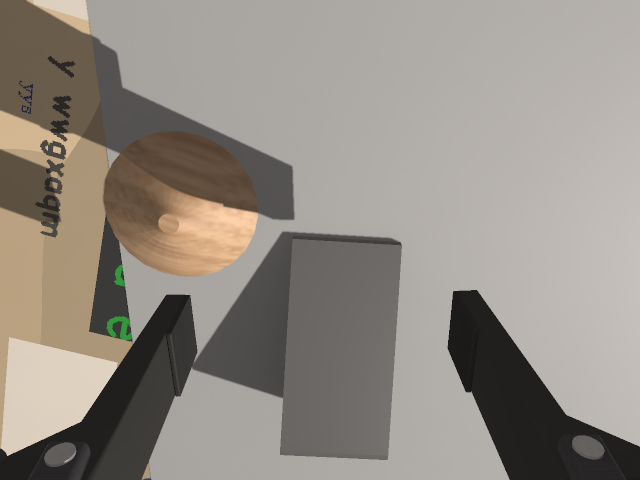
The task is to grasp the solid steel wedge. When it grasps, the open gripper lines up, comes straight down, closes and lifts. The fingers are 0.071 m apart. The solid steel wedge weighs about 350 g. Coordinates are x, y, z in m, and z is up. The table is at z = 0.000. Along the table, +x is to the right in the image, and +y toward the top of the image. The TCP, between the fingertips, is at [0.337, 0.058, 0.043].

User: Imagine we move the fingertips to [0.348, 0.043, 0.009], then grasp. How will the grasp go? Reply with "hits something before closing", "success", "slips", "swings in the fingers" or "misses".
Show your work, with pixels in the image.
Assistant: Open fingertips: [252, 307] and [454, 304]
Their height above the table: 0.009 m
Way in: clear.
The fingers overlap it by 0.006 m from their tips.
Width at the pads: 0.039 m
Once gripped, the pads press on it about 10° from head-on.
Weight: about 350 g
Center of mass: [337, 363], 0.021 m horizontally from the middle of where it's gripped
The pads can hold that.
Answer: success

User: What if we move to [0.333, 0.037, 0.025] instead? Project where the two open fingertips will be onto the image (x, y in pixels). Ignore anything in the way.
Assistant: [201, 349] and [418, 346]
